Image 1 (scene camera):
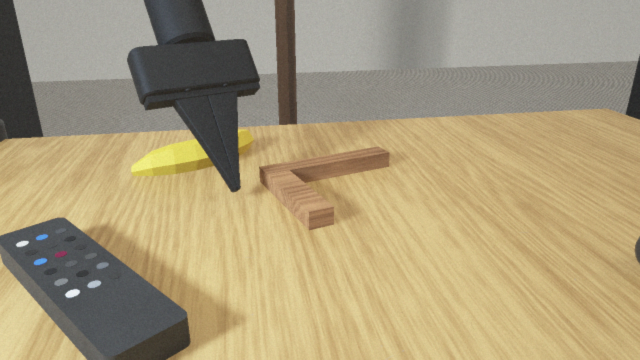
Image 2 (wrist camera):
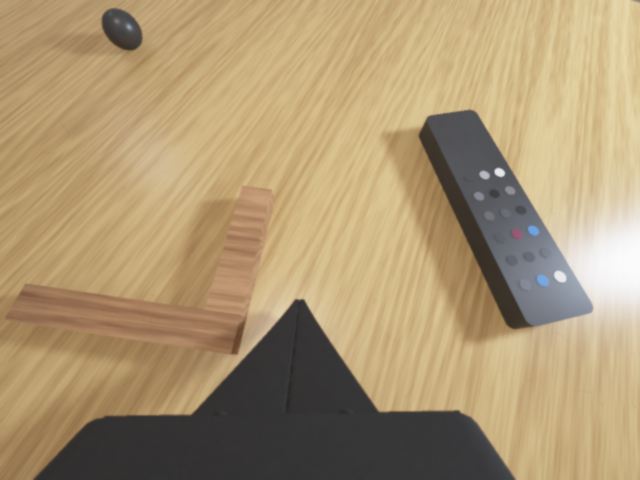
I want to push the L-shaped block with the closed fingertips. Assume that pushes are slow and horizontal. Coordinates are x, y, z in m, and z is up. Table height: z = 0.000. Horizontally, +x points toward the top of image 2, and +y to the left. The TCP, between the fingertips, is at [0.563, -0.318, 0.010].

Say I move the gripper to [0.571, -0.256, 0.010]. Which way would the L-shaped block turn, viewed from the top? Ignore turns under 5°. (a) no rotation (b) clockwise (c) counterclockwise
a

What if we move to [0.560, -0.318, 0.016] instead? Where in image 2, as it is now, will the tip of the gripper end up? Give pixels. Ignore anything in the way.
[299, 309]

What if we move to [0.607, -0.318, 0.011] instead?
[301, 238]

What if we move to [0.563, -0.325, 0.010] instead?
[311, 305]
